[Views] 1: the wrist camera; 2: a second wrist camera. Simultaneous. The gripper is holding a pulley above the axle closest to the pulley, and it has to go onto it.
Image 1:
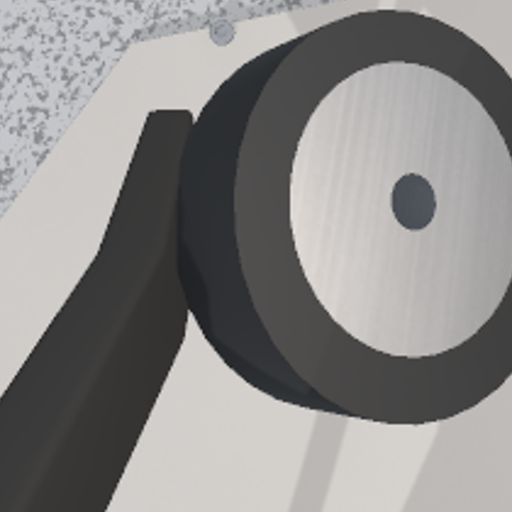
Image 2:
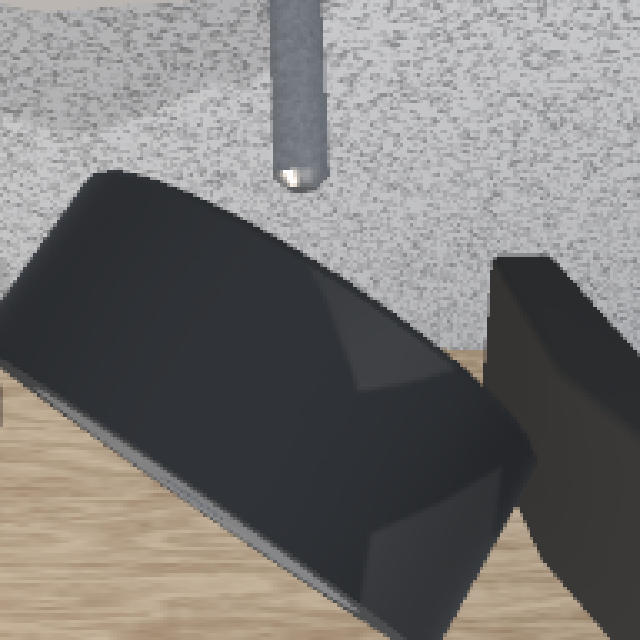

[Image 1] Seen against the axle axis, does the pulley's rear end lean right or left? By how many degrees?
Right, 34°

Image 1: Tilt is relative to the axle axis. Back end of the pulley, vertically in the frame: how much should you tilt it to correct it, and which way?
2°, down

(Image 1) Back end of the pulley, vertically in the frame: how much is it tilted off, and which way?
2°, up

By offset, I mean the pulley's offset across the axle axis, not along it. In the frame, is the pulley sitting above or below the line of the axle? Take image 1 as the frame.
Below
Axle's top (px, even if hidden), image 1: (336,206)
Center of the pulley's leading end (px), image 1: (334,212)
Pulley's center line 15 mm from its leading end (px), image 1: (392,204)
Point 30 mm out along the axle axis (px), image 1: (324,196)
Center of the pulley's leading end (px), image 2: (303,319)
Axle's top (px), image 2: (301,188)
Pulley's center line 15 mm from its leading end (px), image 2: (219,453)
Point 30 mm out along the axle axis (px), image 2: (313,498)
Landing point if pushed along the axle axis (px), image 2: (298,185)
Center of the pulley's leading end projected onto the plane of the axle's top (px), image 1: (338,215)

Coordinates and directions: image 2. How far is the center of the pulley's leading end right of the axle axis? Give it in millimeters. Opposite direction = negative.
-0.3

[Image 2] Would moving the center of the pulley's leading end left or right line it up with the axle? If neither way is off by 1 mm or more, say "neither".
neither
